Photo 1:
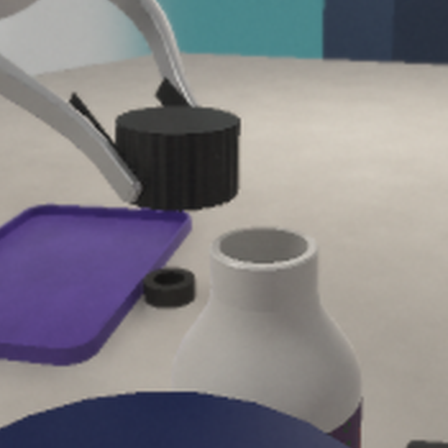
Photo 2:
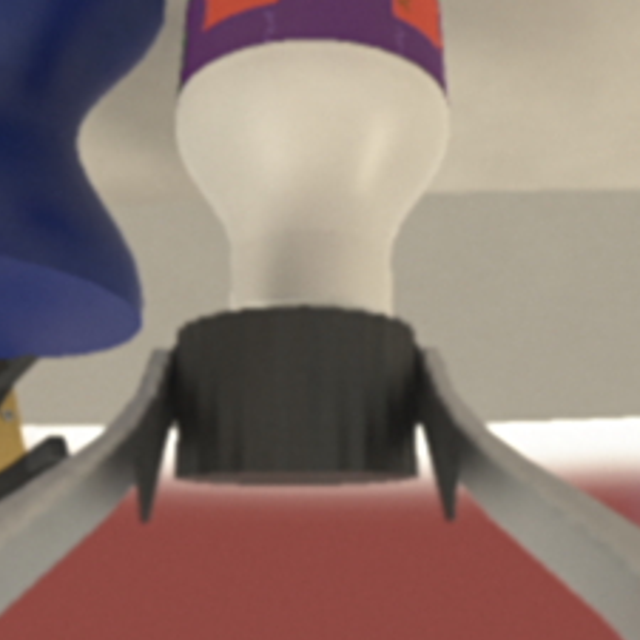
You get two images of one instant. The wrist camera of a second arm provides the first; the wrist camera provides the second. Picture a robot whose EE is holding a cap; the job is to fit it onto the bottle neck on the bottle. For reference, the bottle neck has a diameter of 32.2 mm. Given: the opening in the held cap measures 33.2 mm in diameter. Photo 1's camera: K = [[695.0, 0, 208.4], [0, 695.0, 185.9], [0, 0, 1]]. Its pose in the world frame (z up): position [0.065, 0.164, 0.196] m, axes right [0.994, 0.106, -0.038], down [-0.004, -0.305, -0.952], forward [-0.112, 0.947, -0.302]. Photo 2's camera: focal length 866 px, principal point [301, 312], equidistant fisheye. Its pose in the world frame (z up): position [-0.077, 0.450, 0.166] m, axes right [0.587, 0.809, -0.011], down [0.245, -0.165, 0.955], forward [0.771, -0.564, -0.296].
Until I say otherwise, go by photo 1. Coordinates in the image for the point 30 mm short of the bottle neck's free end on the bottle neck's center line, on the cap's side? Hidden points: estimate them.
[262, 146]
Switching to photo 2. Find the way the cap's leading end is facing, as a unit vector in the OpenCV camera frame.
[-0.01, -0.97, 0.25]
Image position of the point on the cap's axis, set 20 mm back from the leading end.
[296, 460]
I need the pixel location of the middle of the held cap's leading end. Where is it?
[295, 335]
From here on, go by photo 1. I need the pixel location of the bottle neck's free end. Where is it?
[263, 245]
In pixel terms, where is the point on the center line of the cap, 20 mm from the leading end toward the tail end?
[177, 128]
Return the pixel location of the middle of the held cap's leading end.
[178, 190]
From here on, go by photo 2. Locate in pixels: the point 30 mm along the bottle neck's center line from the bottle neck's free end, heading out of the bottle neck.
[309, 472]
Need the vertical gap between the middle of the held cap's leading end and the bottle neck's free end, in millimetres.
11.7 mm
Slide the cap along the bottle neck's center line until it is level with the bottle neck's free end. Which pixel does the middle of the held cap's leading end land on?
[296, 267]
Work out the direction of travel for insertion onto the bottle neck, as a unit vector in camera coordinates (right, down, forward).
[0.01, -0.96, 0.30]
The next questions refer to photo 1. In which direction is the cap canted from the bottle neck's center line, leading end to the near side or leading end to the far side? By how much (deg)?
far side, 1°
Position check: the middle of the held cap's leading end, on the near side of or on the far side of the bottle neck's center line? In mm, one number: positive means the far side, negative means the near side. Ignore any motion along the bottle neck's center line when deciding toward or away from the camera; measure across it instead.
19.2
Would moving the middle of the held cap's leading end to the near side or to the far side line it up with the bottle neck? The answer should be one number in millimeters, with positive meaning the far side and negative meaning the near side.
-19.2
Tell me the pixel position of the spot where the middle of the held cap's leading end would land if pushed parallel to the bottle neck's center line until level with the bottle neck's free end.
[180, 225]
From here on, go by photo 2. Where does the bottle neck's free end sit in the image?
[310, 322]
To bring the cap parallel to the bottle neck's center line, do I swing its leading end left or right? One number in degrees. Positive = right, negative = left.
1
